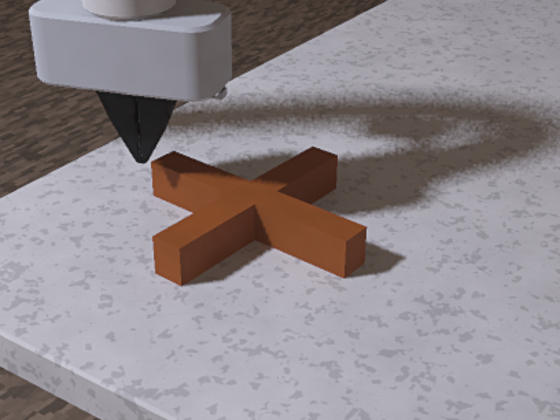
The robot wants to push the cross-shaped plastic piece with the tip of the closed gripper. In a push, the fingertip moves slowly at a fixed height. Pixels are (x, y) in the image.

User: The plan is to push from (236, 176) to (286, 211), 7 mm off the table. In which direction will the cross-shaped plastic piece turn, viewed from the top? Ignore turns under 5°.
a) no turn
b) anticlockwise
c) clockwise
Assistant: c

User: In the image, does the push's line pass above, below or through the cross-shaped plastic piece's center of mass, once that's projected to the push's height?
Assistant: Above it

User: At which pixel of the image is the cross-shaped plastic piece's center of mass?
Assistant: (252, 210)
